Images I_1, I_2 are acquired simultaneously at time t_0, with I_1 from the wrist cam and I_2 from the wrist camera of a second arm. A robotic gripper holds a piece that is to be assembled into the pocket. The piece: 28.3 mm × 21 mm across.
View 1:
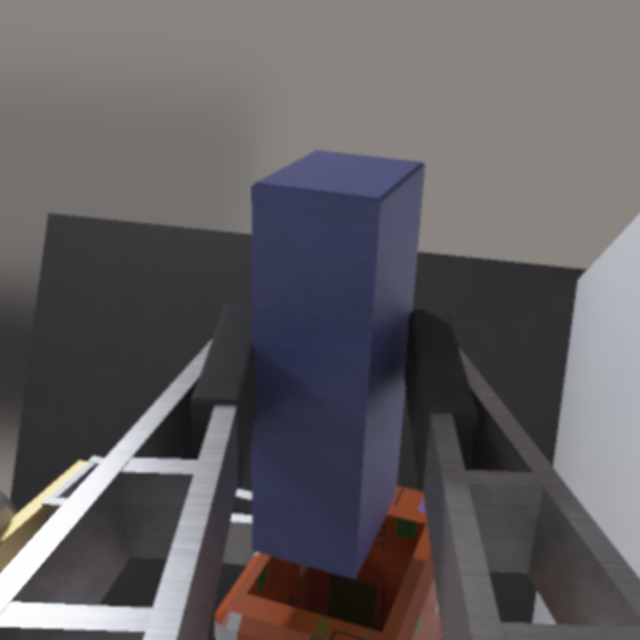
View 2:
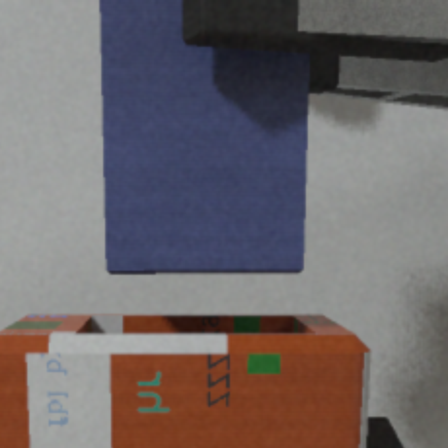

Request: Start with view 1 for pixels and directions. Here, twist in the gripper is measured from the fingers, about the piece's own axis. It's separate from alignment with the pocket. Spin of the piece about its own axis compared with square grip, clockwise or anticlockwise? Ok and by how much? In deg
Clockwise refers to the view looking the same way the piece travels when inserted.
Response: clockwise, 18 degrees
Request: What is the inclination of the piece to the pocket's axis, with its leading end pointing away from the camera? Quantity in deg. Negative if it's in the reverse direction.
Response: 0
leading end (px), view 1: [327, 524]
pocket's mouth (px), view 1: [341, 556]
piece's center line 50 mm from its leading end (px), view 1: [338, 297]
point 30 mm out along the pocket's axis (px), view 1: [348, 434]
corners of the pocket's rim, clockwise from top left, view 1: [309, 495], [426, 523], [382, 632], [246, 593]
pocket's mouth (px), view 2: [194, 323]
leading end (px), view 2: [202, 271]
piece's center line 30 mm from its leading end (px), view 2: [203, 61]
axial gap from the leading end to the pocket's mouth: 8.4 mm
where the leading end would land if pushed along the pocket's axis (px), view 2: [202, 325]
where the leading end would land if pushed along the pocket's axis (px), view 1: [326, 556]
